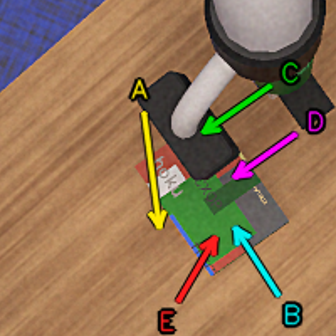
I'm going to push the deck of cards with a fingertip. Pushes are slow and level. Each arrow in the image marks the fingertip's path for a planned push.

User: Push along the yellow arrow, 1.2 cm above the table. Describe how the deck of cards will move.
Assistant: It slides, and turns counterclockwise by about 45° (seen from above).
